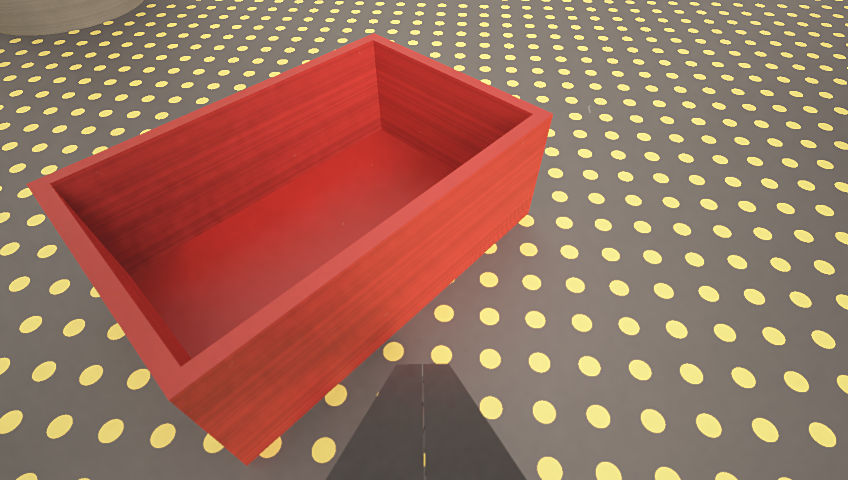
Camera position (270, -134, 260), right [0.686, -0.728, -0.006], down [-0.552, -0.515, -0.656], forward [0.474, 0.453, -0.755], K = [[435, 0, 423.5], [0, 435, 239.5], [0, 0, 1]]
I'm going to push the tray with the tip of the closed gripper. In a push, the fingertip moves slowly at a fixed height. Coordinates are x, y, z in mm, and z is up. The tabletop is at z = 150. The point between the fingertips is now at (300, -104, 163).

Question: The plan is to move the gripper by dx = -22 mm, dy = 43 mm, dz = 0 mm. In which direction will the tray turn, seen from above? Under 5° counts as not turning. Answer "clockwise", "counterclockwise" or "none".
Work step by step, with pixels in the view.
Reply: The push goes from (422, 376) to (239, 325).
In the view, it goes mostly left.
The center of mass is at (327, 213). Projected to the push's height, it's at (328, 217).
The push's line passes below the center of mass.
Pushing left, below the center of mass, turns it clockwise.
Answer: clockwise
